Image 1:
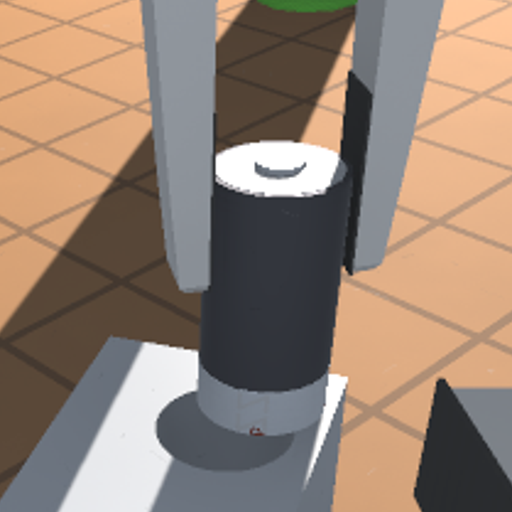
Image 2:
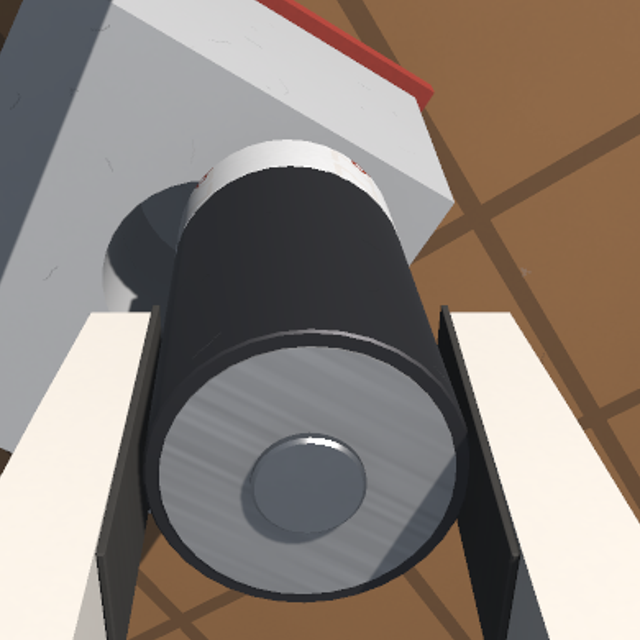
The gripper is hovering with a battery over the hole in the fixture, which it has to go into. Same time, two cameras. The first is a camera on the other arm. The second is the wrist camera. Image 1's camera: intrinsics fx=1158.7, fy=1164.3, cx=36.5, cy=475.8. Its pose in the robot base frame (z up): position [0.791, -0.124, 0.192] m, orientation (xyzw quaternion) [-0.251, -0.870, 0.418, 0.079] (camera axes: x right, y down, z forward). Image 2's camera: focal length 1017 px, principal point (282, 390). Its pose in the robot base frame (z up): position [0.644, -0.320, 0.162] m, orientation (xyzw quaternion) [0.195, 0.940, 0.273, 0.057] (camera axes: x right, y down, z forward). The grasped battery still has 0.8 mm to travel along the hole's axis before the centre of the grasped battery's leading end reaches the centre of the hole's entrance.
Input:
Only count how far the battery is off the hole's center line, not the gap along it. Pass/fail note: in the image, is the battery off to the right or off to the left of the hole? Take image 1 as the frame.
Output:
Off to the right
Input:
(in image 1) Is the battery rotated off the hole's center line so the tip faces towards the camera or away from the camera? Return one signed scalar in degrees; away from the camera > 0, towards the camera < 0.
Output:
-3
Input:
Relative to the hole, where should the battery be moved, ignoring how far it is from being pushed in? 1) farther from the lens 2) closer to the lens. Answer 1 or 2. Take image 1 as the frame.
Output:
2
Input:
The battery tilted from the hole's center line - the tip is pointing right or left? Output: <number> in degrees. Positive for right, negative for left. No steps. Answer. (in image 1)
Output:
-1
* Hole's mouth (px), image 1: (224, 427)
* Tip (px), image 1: (260, 400)
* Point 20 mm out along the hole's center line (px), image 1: (228, 343)
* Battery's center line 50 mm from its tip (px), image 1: (279, 166)
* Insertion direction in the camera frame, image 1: [0.07, 0.77, 0.64]
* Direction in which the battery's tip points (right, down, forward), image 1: [0.05, 0.80, 0.60]
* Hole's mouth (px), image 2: (214, 286)
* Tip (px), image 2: (286, 244)
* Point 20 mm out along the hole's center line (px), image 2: (203, 369)
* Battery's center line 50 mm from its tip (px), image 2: (307, 479)
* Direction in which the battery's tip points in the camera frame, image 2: [-0.03, -0.49, 0.87]
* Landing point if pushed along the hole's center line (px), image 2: (286, 241)
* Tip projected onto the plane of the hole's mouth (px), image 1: (260, 404)
